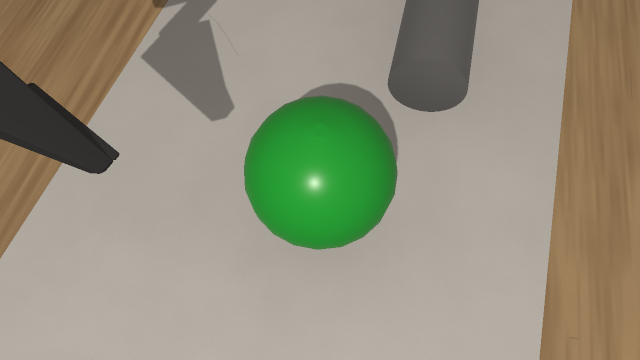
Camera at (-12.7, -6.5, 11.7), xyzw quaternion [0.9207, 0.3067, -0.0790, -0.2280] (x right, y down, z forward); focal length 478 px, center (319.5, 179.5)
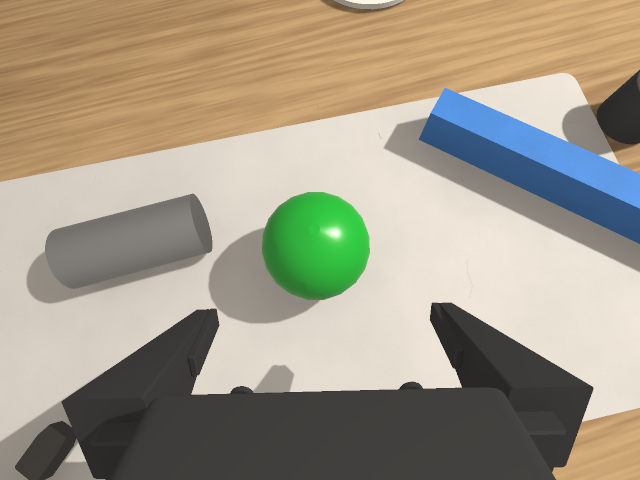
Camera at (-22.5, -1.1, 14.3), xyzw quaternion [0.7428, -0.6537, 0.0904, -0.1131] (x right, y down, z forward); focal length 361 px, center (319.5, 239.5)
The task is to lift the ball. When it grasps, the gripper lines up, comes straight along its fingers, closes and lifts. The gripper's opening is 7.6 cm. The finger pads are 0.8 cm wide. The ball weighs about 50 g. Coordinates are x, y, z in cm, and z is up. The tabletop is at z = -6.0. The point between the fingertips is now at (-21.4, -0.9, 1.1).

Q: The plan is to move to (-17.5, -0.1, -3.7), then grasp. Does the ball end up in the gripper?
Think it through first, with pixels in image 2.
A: Open fingertips: (246, 245) and (392, 241)
Their height above the table: 2.3 cm
Way in: clear.
The fingers overlap it by 3.2 cm from their tips.
Width at the pads: 5.3 cm
Once gripped, the pads press on it head-on.
Weight: about 50 g
Center of mass: (315, 245)
The pads can hold that.
Answer: Yes
